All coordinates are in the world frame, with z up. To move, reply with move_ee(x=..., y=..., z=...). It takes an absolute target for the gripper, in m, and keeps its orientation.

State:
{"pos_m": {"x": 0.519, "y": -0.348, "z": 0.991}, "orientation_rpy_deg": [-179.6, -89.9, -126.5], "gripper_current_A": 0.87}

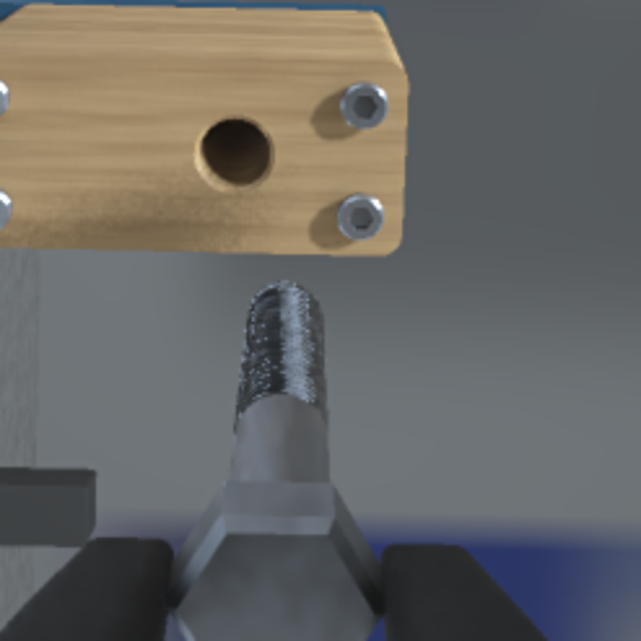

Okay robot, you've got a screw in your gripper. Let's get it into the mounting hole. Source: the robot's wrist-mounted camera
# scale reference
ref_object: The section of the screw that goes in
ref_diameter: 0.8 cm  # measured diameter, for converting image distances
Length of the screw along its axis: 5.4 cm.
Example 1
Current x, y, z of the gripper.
{"x": 0.519, "y": -0.348, "z": 0.991}
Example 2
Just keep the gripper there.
move_ee(x=0.519, y=-0.348, z=0.991)
